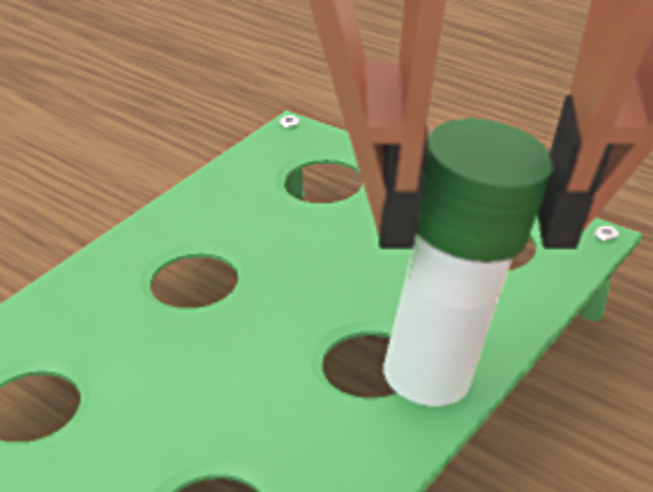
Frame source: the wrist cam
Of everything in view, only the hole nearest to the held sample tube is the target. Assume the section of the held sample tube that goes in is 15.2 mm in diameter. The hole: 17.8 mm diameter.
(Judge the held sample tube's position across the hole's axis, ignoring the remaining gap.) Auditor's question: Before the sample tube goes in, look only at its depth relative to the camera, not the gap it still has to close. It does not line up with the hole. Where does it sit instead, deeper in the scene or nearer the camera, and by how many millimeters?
Nearer the camera, 6.1 mm
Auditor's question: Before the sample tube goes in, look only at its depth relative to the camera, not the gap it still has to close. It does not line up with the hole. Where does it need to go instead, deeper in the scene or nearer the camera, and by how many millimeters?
Deeper in the scene, 6.1 mm
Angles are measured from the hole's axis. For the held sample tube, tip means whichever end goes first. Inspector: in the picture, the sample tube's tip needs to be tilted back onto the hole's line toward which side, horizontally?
Right
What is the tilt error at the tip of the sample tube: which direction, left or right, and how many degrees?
Left, 10°
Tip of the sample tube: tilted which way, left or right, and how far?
10° to the left
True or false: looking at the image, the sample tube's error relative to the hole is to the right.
True
